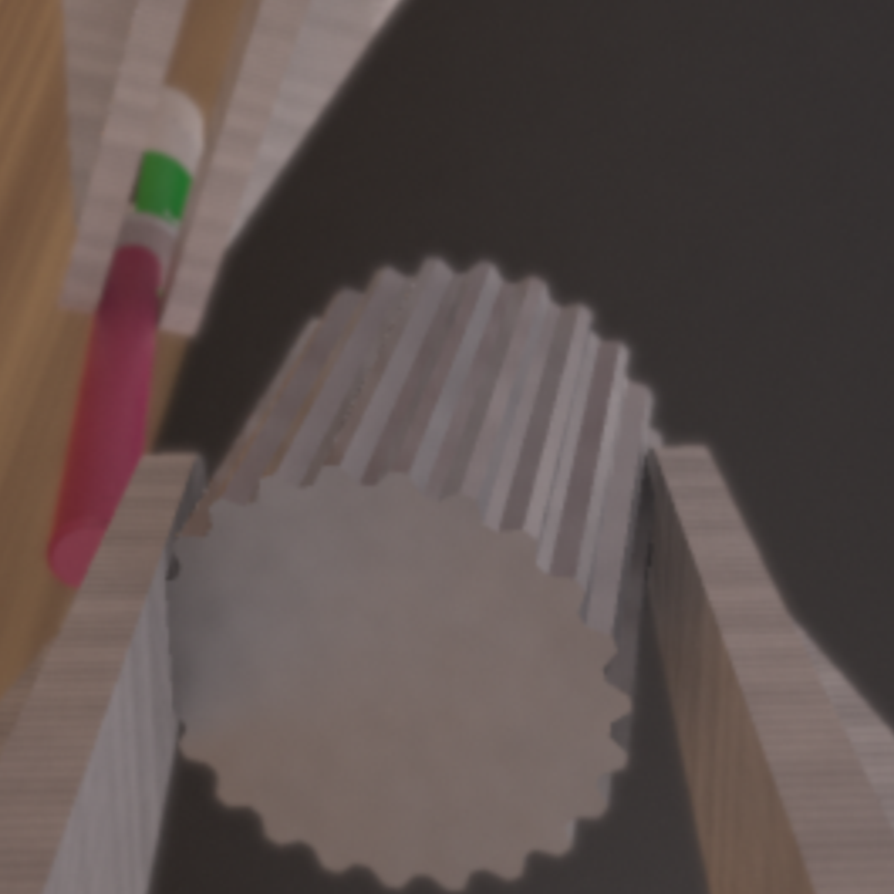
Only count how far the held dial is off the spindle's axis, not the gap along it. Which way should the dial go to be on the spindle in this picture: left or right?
left

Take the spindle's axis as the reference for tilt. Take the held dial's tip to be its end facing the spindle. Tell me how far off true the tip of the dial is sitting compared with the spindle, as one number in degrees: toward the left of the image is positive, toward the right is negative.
-21°

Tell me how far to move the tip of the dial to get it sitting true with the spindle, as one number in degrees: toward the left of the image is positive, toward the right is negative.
21°

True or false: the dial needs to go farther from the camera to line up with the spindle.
True

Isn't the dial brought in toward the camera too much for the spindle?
Yes
